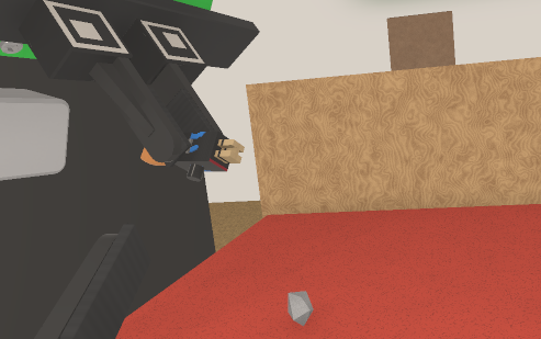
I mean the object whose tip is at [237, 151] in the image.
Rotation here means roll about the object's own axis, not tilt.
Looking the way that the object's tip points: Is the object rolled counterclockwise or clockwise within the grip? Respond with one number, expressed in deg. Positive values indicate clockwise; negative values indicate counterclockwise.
-29
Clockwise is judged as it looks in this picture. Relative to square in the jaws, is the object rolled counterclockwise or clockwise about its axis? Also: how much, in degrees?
clockwise, 29°
